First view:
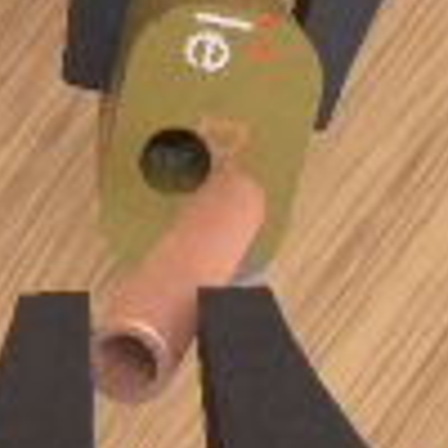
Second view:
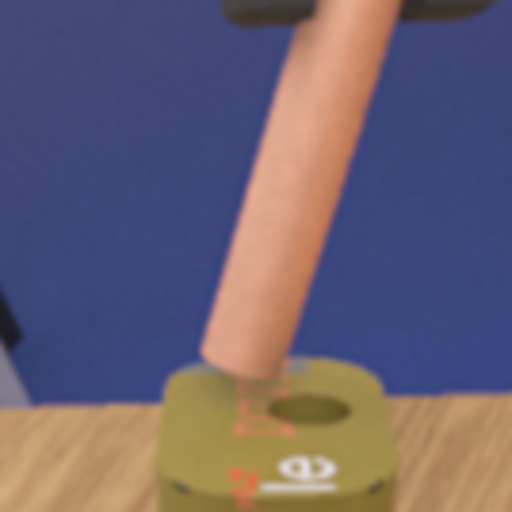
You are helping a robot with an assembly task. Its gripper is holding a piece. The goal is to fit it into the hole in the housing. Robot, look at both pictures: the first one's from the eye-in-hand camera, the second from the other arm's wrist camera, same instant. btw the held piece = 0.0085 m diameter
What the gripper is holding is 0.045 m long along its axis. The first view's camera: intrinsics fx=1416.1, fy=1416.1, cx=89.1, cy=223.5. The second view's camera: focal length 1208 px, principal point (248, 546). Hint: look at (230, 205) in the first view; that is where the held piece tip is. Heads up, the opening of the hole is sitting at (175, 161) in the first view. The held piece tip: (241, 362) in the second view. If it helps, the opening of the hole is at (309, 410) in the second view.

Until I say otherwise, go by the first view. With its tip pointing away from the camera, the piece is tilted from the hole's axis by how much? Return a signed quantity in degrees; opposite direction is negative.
4.1
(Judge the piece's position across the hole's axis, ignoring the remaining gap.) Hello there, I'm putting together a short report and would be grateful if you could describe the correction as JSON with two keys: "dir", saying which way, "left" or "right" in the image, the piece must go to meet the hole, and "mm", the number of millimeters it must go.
{"dir": "left", "mm": 5.3}
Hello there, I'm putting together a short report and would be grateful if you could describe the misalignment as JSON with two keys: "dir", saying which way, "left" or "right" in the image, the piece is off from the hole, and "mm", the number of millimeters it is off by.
{"dir": "right", "mm": 5.3}
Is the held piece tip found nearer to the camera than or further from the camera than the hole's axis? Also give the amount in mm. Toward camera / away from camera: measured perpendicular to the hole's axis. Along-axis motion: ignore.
Further, 5.5 mm
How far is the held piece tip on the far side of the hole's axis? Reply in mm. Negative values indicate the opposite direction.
5.5
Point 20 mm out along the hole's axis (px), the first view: (185, 218)
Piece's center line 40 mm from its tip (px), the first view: (141, 340)
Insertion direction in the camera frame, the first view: [0.00, -0.35, 0.94]
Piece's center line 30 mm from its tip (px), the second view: (332, 67)
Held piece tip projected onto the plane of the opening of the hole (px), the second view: (241, 399)
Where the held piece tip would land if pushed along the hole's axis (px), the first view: (227, 193)
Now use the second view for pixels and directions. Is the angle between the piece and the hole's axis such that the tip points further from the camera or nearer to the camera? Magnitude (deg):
Nearer, 3.7°
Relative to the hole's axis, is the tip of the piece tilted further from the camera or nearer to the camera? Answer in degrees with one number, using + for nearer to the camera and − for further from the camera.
3.7
